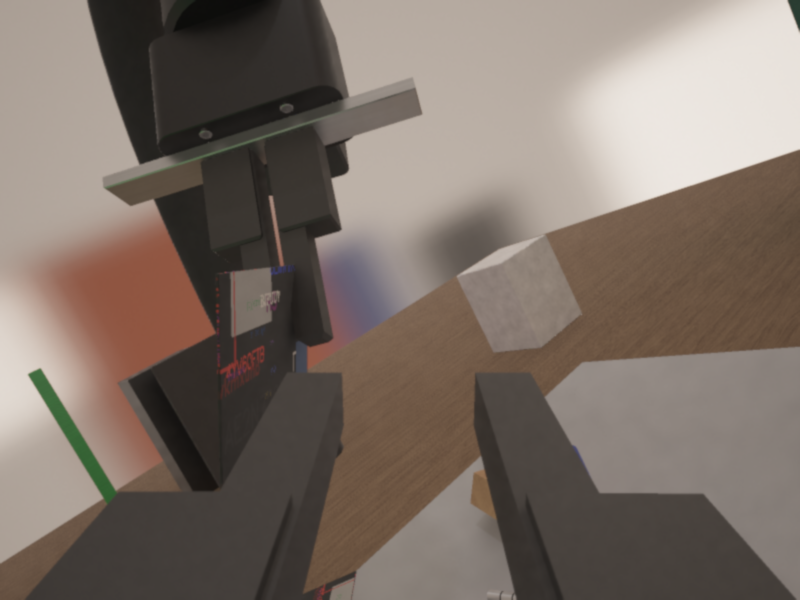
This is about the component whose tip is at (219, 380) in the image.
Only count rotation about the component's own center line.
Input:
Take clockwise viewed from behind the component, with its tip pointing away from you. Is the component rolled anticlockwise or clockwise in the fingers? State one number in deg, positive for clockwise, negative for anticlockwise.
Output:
-17
